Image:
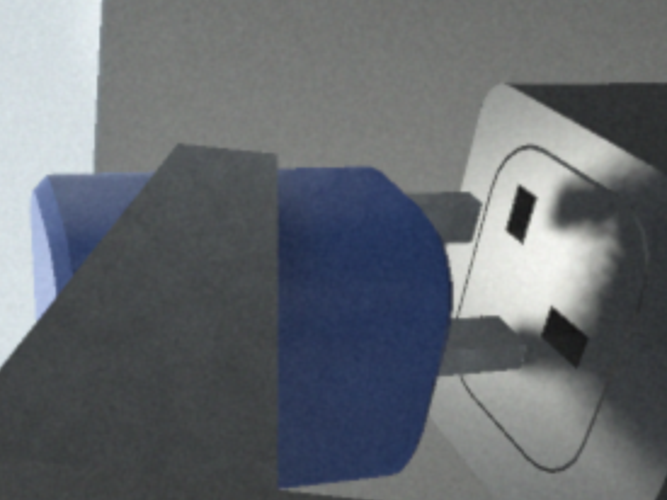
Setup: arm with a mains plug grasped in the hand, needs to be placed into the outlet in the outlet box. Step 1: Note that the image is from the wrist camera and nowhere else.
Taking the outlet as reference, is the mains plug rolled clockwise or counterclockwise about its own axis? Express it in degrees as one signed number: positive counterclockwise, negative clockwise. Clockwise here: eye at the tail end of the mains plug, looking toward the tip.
0
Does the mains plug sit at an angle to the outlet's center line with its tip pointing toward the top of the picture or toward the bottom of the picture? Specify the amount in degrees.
down, 1°
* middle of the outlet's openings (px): (534, 310)
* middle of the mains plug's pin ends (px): (485, 315)
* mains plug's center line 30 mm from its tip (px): (292, 329)
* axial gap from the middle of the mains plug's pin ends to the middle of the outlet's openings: 8 mm
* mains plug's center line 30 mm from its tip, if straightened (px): (293, 331)
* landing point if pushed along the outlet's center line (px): (533, 311)
